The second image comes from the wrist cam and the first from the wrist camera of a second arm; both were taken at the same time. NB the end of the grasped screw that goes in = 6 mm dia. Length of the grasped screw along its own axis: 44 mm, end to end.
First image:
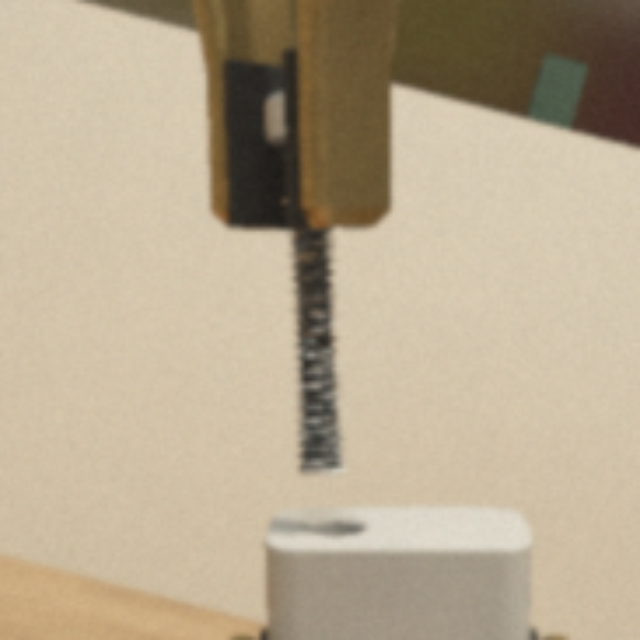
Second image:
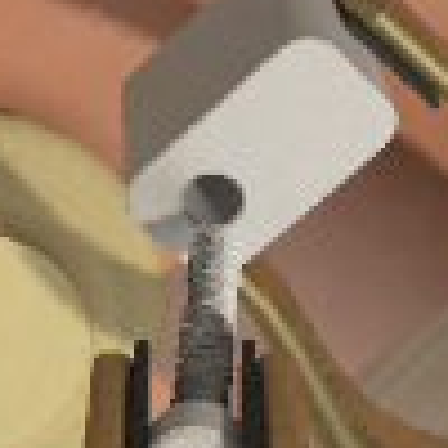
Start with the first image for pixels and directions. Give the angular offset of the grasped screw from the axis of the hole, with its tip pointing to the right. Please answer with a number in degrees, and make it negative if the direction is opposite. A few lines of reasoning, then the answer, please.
Tip at (322, 473)
20 mm back along its center line: (314, 307)
If it were straight, that would be at (319, 308)
The difference has a component of 5.0 px to the left
At about 8.46 px/mm, that's 5.0 / 8.46 = 0.6 mm
Its tail end leans asin(0.6 / 20) = 2° that way, so its tip points to the right
Answer: 2
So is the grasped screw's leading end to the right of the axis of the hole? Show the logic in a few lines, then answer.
Tip at (322, 473), hole at (335, 526)
Gap along the axis ≈ 7.2 mm
Pushed straight in, it lands at (322, 530)
Its miss has a component of 12.6 px to the left
Scale that way ≈ 8.1 px/mm
Offset = 12.6 / 8.1 = 1.6 mm
Answer: No
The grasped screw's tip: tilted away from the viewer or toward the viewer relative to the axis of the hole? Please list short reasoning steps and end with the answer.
If it were straight, the grasped screw would be seen about 76° from end-on
It's seen about 84° from end-on
Its tail end leans 84 - 76 = 8° away from the viewer, so its tip points toward the viewer
Answer: Toward
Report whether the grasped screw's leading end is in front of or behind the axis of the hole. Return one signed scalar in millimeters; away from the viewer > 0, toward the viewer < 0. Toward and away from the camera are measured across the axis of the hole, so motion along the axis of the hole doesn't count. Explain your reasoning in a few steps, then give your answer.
The first image: tip at (322, 473), hole at (335, 526)
The second image: tip at (215, 248), hole at (211, 202)
Let g be the gap along the axis, d the offset away from the first image's camera, and s the offset to the right in the first image
s ≈ -1.6 mm
In the first image it looks 6.5 mm out along the axis: 0.96 g + 0.28 d = 6.5
In the second image it looks 5.4 mm out along the axis: 0.5 g - 0.66 d - 0.56 s = 5.4
Solving: g = 7.2 mm, d = -1.4 mm
Answer: -1.4
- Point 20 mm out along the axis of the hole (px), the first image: (333, 366)
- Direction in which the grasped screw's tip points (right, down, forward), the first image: [0.04, 0.99, 0.13]
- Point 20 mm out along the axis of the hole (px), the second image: (224, 293)
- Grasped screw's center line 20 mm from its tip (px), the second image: (207, 336)
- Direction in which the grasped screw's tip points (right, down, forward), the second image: [0.04, -0.40, 0.92]
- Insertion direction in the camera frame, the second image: [-0.07, -0.46, 0.89]
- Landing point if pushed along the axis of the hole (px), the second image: (211, 217)
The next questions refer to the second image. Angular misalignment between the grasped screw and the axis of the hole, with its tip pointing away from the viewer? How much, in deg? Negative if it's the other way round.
5
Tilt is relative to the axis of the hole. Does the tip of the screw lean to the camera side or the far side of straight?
It leans to the far side, by 5°.
